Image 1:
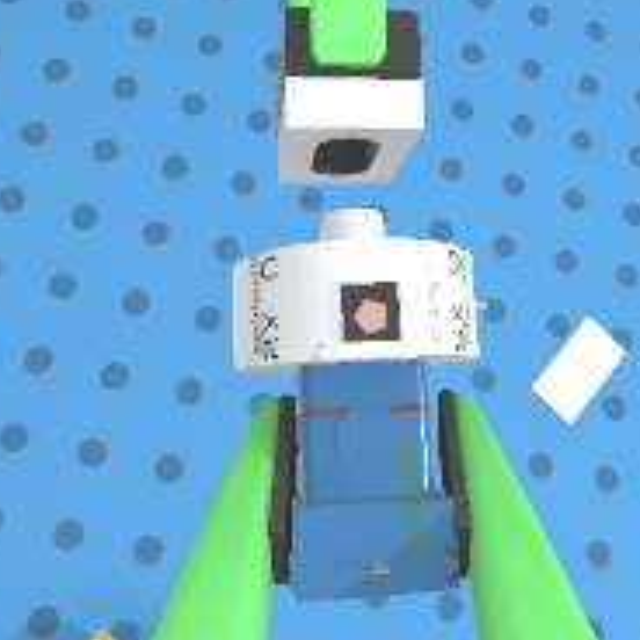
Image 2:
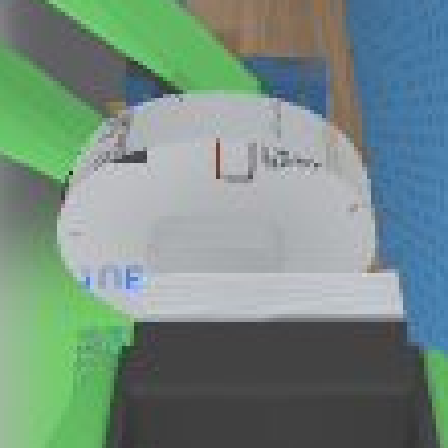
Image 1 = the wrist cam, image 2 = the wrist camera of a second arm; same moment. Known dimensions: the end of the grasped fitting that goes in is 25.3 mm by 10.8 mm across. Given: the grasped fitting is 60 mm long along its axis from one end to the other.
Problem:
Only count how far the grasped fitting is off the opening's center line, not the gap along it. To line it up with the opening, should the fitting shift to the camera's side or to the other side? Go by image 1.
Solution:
the other side
